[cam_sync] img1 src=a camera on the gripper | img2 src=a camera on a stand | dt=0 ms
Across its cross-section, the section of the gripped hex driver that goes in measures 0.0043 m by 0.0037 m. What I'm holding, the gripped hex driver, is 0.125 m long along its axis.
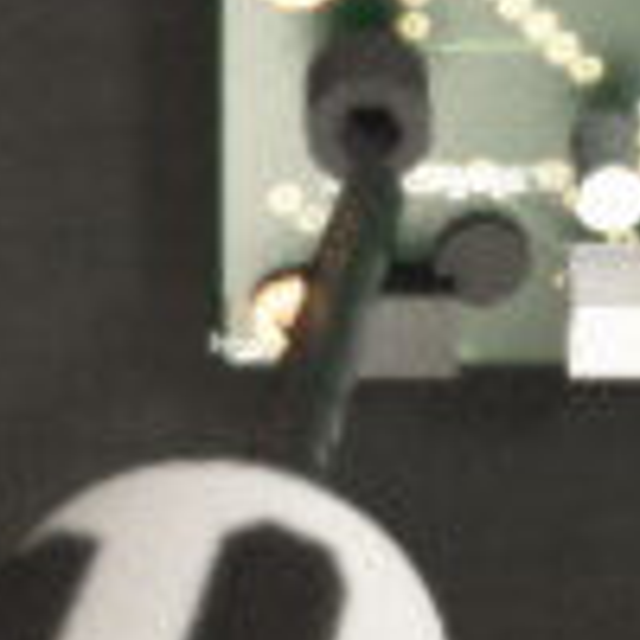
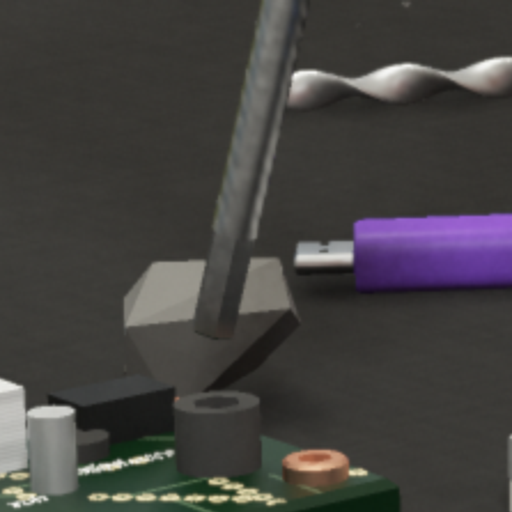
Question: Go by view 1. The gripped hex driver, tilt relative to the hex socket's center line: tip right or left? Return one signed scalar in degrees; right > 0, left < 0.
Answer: 6
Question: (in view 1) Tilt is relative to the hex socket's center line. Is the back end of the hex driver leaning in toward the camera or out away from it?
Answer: toward
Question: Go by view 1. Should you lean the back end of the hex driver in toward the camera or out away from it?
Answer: away
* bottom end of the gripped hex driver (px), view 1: x=372, y=192
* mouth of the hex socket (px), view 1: x=369, y=133
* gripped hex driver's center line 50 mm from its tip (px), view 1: x=271, y=506
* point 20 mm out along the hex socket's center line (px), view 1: x=378, y=313
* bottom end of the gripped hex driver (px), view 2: x=212, y=331
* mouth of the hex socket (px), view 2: x=216, y=402
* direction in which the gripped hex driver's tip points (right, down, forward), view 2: [-0.19, 0.86, 0.48]
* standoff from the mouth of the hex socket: 6.7 mm
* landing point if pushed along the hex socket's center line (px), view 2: x=215, y=402
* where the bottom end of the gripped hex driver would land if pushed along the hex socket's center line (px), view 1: x=369, y=135
